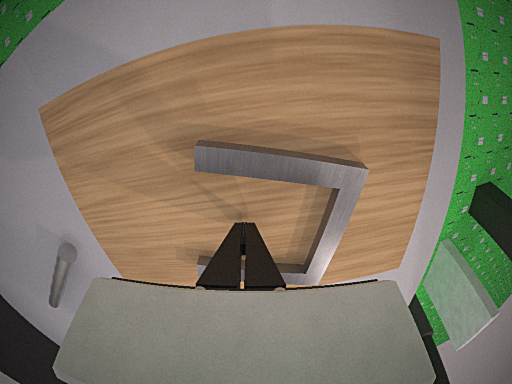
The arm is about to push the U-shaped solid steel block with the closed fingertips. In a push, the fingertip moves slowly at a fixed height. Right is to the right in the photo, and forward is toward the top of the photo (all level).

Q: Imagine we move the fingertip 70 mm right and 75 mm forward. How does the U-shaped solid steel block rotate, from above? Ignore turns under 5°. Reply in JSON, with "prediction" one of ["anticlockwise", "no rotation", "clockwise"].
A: {"prediction": "clockwise"}
